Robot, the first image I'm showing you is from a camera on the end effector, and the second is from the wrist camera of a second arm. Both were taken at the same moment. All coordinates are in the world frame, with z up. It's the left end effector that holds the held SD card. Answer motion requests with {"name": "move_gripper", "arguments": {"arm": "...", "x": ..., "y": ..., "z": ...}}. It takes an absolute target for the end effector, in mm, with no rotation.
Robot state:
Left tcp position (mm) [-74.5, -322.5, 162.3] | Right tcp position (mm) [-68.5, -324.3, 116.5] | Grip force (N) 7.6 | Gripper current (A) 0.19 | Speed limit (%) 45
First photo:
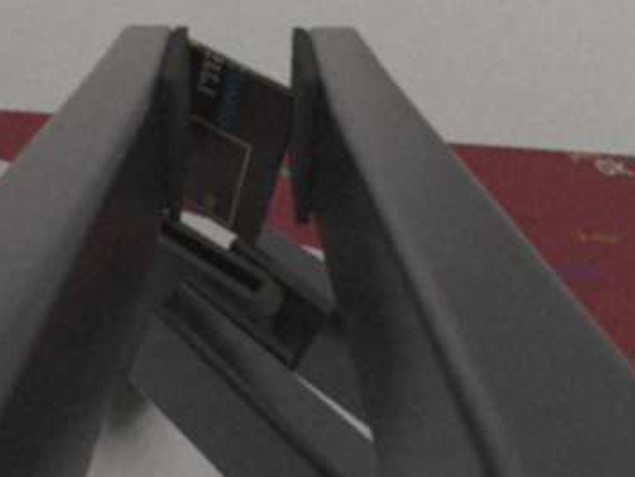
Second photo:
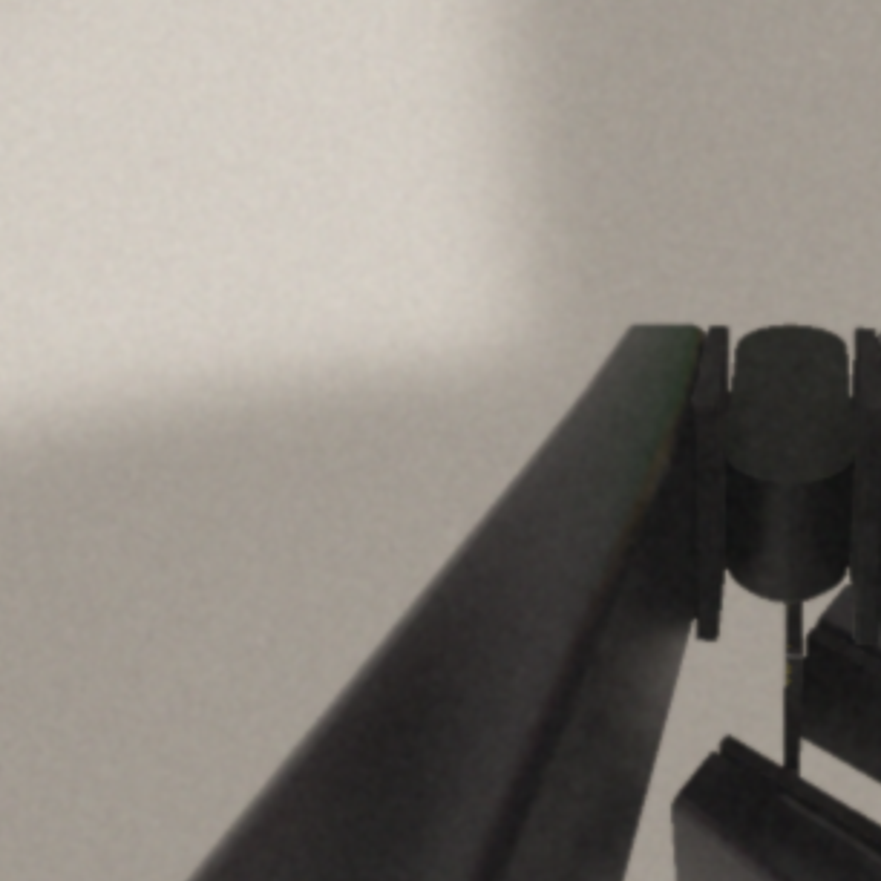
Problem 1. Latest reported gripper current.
0.19 A

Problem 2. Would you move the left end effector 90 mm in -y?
{"name": "move_gripper", "arguments": {"arm": "left", "x": -74.5, "y": -412.5, "z": 162.3}}
